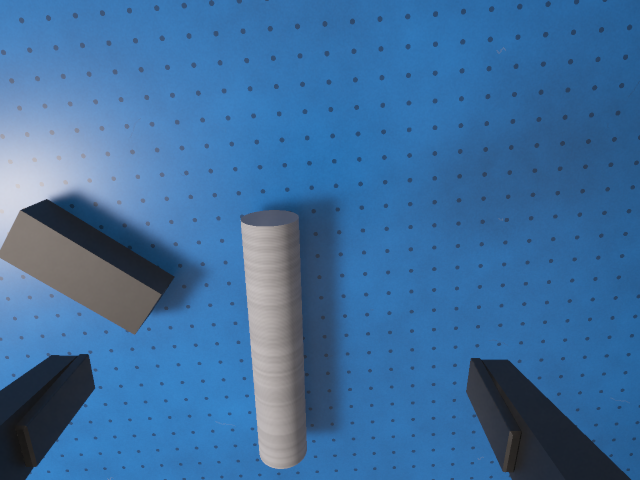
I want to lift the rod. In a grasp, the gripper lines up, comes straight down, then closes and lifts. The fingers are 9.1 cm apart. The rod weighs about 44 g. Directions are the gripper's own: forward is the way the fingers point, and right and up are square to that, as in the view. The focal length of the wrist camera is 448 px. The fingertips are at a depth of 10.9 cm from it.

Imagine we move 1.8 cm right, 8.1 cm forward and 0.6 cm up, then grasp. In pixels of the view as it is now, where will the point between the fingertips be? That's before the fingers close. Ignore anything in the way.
(342, 240)

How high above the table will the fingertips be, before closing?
1.1 cm

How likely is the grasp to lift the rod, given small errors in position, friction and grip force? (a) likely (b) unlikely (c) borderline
a

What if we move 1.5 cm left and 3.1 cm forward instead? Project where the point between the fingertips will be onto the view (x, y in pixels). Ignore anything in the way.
(242, 309)

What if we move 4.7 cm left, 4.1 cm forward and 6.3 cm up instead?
(122, 93)

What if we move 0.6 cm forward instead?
(282, 359)

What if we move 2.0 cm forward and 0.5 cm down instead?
(286, 344)

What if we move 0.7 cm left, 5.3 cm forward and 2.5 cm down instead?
(275, 342)

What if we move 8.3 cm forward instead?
(298, 251)

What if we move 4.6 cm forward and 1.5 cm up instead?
(291, 249)
